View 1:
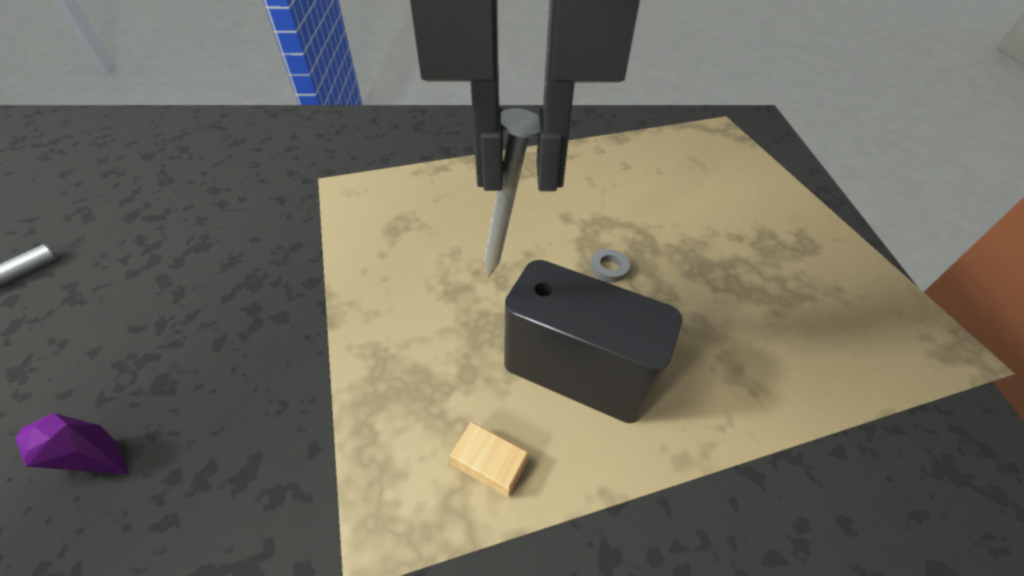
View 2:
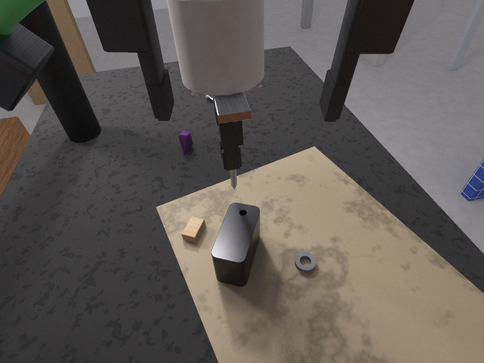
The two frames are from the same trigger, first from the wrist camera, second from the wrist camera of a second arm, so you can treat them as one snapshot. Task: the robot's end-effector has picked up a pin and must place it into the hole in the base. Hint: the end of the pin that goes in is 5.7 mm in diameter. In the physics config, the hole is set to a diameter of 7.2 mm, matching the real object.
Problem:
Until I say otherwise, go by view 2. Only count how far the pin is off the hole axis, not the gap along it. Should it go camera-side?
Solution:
Yes.
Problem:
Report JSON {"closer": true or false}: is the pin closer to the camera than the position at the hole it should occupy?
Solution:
{"closer": false}
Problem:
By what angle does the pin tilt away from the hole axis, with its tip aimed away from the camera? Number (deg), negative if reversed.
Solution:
+9
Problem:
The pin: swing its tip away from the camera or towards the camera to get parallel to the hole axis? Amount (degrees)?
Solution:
towards, 9°
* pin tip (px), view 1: (488, 276)
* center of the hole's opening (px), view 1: (543, 289)
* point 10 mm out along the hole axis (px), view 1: (545, 272)
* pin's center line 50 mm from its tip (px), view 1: (513, 160)
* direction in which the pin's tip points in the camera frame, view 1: [-0.18, 0.65, 0.74]
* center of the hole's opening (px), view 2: (243, 212)
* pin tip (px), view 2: (234, 189)
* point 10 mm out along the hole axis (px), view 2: (242, 205)
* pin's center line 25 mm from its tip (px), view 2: (233, 173)
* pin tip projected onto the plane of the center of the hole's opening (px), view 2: (234, 197)
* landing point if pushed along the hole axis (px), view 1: (489, 297)
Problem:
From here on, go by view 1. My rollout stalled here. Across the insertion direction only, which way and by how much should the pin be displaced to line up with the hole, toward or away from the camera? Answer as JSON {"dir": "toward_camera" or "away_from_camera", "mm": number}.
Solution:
{"dir": "away_from_camera", "mm": 5.3}
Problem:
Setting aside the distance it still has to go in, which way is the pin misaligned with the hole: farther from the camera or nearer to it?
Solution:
Nearer
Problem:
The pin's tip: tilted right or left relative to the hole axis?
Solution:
left
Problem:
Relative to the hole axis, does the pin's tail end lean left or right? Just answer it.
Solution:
right
